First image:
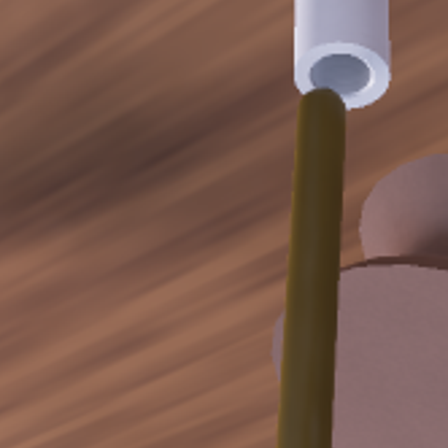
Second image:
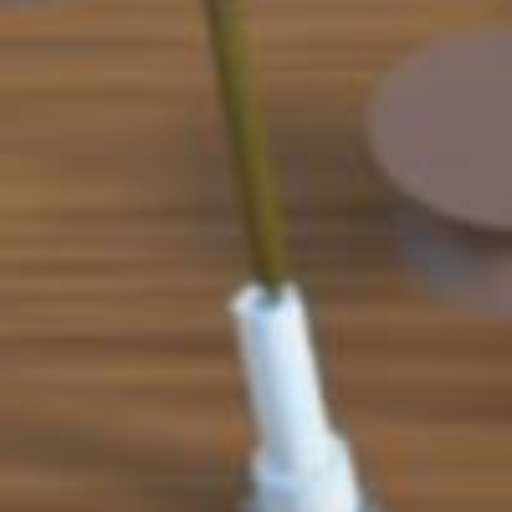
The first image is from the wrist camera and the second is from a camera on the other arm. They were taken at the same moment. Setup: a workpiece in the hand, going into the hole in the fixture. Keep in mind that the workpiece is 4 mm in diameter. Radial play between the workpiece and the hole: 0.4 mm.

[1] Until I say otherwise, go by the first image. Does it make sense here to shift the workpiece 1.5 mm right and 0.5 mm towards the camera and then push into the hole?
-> Yes. It's already straight, so go ahead.
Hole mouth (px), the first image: (341, 76)
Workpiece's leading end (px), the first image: (323, 94)
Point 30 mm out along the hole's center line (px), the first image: (339, 379)
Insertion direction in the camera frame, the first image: [-0.06, -0.85, 0.52]
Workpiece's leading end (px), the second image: (273, 290)
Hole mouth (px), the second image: (264, 299)
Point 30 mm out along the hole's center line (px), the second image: (216, 77)
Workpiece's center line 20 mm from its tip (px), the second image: (247, 144)
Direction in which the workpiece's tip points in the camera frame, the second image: [0.19, 0.88, 0.44]
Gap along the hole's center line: 1.5 mm
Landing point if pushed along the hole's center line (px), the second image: (276, 301)
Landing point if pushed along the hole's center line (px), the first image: (323, 80)
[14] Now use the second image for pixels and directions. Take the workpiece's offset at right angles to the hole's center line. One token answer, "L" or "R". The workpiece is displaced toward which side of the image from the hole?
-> R
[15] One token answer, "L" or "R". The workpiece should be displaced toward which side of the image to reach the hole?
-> L
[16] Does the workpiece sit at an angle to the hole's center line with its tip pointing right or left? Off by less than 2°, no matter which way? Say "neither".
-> neither
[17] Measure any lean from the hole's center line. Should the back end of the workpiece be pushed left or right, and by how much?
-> Left, 2°
